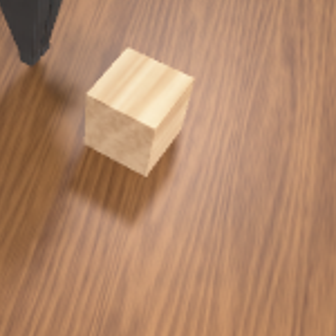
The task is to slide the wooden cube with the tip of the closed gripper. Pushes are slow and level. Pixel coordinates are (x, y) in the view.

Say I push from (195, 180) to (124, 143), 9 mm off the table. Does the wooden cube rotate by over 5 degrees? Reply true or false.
true
